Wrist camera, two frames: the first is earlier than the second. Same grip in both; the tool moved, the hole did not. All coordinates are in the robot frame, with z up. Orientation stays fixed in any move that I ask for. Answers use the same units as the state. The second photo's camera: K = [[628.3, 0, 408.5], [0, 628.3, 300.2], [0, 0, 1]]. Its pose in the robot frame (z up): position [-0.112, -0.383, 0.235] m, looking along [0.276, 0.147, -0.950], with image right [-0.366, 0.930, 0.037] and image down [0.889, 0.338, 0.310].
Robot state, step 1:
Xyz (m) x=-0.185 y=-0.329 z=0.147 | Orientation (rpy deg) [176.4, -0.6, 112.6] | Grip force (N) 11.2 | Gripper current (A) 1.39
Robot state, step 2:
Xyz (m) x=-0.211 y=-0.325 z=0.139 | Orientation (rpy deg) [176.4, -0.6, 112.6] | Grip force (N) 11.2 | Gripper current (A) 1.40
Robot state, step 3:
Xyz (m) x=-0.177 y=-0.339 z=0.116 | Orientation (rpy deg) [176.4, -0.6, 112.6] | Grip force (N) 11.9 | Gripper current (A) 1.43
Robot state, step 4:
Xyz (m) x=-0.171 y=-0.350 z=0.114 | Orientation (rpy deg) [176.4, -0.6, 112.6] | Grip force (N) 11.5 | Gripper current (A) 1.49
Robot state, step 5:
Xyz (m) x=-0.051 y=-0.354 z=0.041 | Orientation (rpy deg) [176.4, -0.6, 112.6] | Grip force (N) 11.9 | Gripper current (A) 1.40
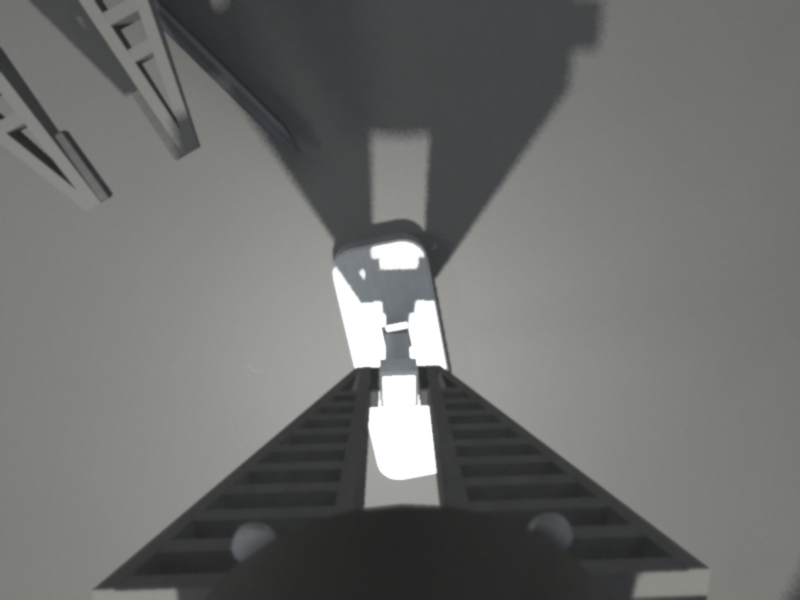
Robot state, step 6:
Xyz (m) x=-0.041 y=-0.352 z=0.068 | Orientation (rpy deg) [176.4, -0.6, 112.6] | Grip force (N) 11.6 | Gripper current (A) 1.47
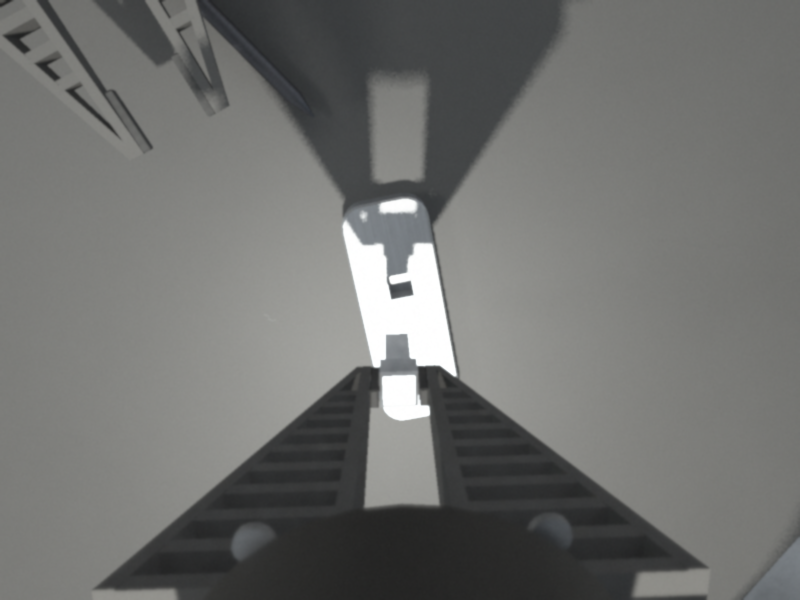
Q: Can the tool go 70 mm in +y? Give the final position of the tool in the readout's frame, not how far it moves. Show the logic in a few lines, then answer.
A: Now at x=-0.041 y=-0.352 z=0.068
Move by x=0.000 y=0.070 z=0.000
x: -0.041 + 0.000 = -0.041
y: -0.352 + 0.070 = -0.282
z: 0.068 + 0.000 = 0.068
Final answer: x=-0.041 y=-0.282 z=0.068
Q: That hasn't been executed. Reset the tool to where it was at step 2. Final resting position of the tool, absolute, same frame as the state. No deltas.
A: x=-0.211 y=-0.325 z=0.139
